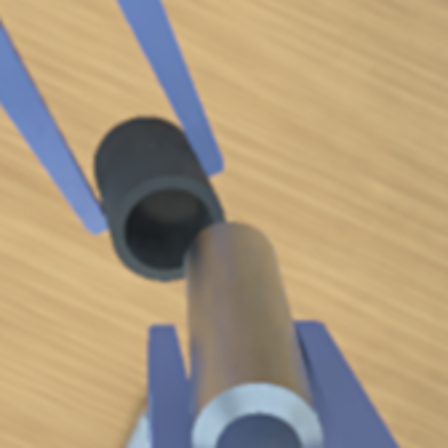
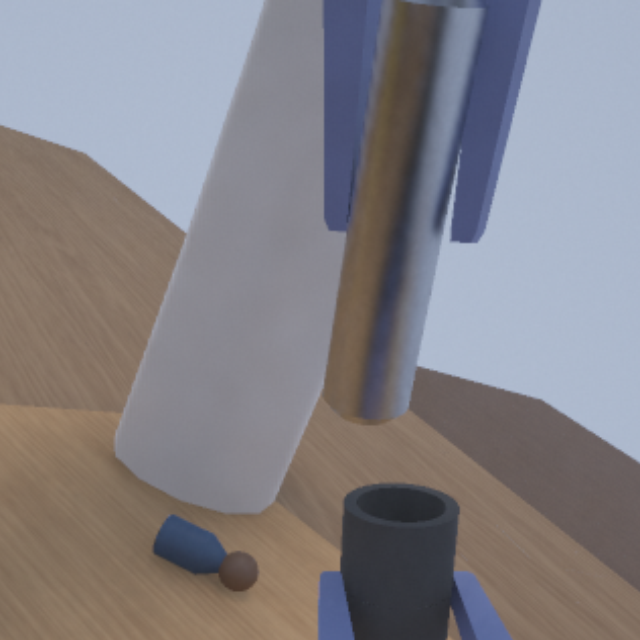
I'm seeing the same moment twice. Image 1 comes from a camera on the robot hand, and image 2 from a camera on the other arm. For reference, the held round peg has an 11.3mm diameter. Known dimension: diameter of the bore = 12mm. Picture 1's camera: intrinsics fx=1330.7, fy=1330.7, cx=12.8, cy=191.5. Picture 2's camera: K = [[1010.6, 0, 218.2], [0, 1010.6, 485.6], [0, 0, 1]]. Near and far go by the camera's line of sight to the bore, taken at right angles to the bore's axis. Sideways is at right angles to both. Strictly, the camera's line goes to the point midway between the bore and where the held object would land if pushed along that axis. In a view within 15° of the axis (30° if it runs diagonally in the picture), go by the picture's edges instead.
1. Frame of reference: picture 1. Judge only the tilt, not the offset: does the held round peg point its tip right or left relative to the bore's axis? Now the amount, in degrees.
right, 6°

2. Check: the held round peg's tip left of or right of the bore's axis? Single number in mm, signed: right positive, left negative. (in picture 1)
5.7

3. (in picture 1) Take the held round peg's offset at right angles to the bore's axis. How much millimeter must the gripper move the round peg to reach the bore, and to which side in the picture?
5.7 mm to the left

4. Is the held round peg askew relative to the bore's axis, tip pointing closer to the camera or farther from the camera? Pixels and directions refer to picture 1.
farther

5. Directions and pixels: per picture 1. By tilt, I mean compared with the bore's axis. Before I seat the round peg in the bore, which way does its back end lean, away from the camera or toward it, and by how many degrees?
Toward the camera, by 9 degrees.
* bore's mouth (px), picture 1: [168, 229]
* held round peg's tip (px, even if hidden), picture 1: [230, 260]
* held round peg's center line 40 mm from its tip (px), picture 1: [250, 397]
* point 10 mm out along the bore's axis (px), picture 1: [180, 262]
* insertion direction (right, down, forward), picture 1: [-0.04, -0.38, 0.92]
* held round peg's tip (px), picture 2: [363, 411]
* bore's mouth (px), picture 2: [401, 504]
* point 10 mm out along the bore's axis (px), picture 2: [406, 434]
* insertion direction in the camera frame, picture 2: [0.00, 0.93, 0.38]
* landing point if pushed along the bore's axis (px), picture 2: [358, 499]
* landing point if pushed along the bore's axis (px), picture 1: [211, 220]
